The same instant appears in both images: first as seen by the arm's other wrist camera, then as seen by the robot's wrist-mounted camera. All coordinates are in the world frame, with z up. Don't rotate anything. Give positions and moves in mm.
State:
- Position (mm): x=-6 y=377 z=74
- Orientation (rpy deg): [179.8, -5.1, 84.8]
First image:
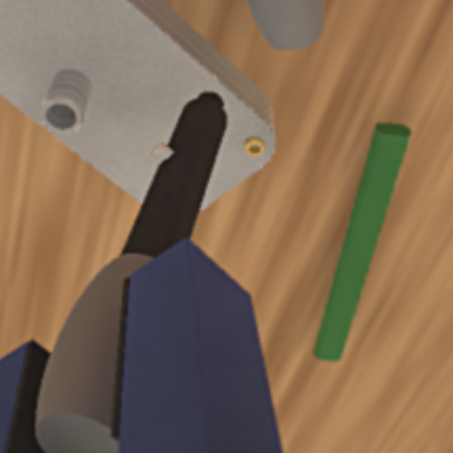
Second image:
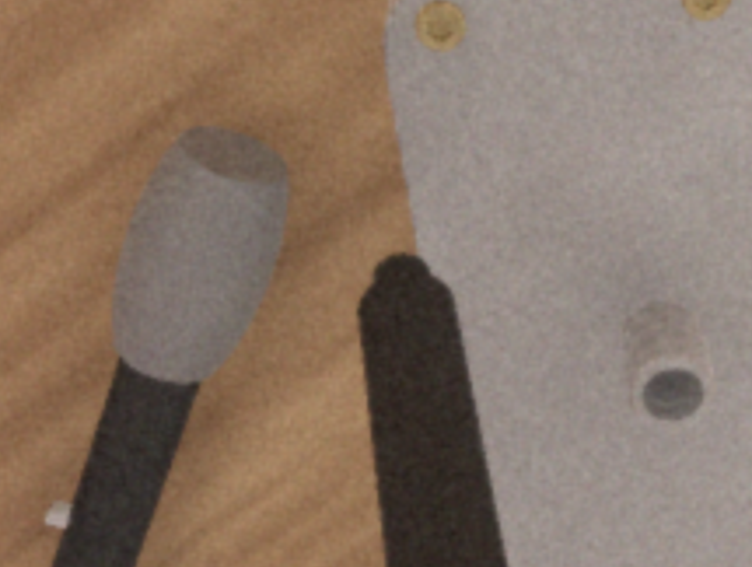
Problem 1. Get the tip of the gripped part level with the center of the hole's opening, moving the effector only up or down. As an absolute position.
x=-6 y=377 z=73
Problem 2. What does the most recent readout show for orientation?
[179.8, -5.1, 84.8]
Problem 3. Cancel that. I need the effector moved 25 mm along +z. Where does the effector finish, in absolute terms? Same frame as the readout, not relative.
x=-6 y=377 z=99
